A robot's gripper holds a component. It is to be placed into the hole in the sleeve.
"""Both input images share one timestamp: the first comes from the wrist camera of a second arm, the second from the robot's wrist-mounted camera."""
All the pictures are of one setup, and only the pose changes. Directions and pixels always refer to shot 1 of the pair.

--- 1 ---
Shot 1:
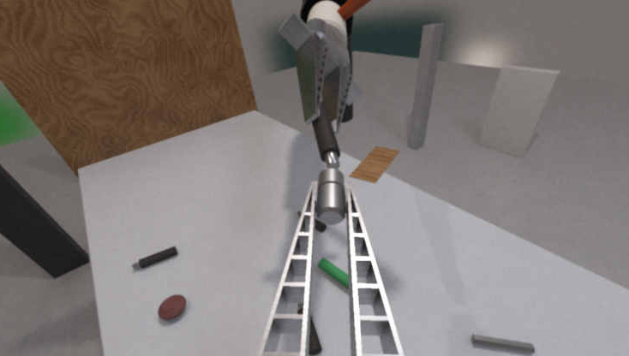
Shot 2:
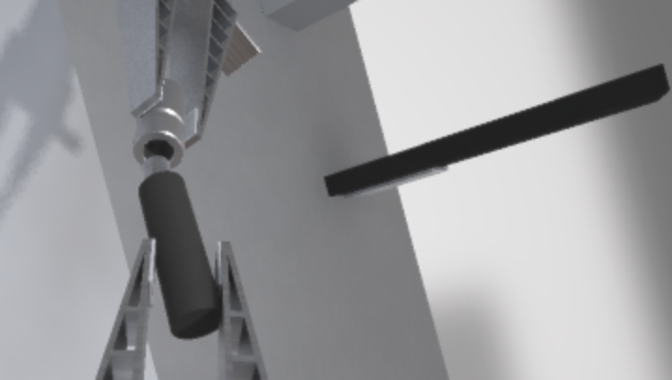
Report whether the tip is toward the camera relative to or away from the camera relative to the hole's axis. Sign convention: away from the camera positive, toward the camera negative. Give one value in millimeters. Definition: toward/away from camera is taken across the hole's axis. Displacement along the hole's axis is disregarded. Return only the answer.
-0.9
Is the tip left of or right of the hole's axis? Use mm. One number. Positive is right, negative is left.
1.7
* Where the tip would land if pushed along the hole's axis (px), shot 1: (333, 176)
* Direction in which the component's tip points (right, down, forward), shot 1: [0.19, 0.83, -0.53]

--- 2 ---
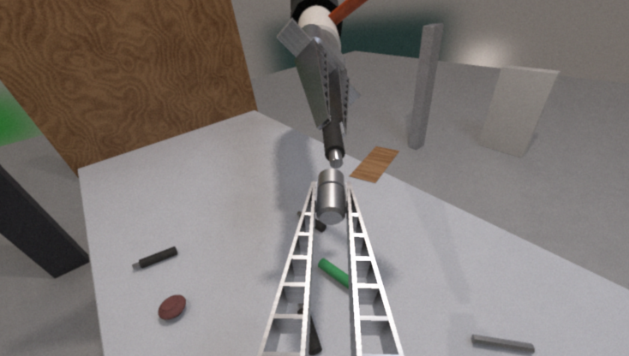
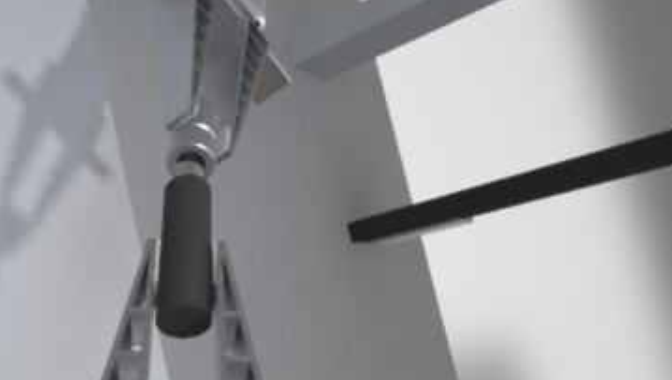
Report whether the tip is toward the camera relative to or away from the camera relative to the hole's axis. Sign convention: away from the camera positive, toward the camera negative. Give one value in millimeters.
-2.7
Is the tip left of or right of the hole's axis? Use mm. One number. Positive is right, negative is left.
3.5
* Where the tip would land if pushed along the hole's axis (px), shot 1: (336, 174)
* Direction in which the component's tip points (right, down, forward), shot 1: [0.07, 0.76, -0.65]
